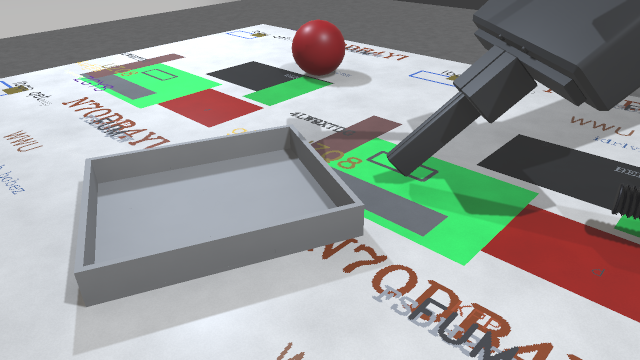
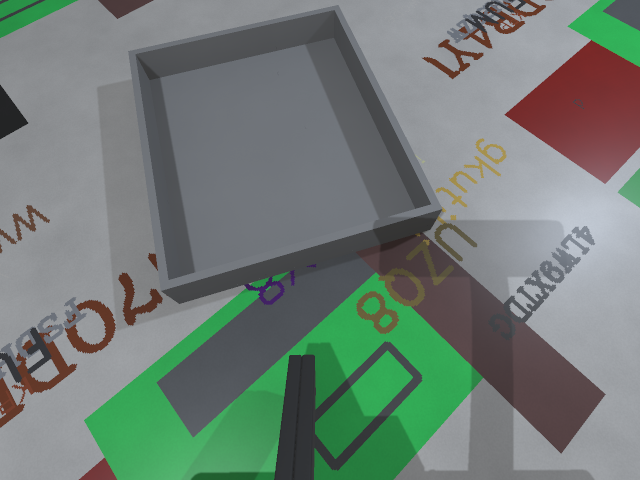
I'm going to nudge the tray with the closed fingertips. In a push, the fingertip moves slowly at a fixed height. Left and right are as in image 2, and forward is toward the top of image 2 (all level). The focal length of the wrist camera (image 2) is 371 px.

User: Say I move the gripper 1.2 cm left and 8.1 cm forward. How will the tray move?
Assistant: It slides along with almost no turn.
